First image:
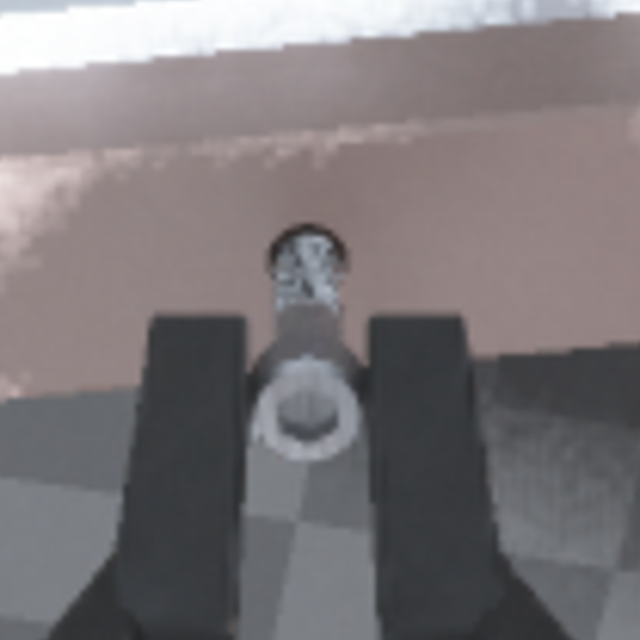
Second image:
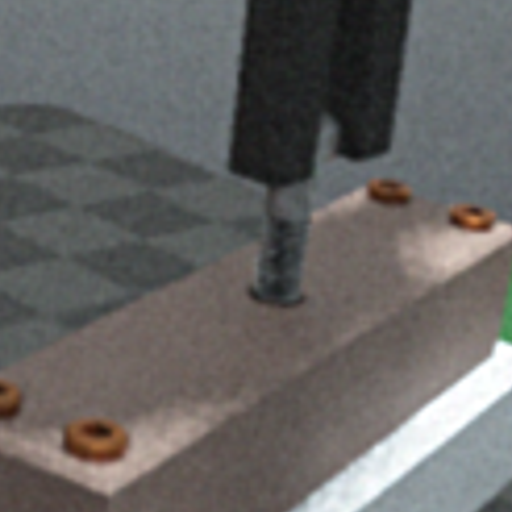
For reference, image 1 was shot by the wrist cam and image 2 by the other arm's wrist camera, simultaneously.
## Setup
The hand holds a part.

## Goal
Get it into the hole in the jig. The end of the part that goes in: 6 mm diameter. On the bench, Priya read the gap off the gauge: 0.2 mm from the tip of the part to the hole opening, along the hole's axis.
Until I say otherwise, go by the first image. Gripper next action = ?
It's lined up and straight, so push it straight in.
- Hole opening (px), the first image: [307, 261]
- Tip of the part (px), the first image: [307, 261]
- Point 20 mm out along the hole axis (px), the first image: [307, 393]
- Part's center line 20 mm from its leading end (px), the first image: [307, 394]
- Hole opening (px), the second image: [276, 295]
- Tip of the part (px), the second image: [276, 293]
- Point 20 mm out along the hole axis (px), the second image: [297, 140]
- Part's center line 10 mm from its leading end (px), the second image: [287, 218]
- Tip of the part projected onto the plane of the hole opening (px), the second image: [276, 295]
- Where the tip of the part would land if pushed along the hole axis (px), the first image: [307, 261]
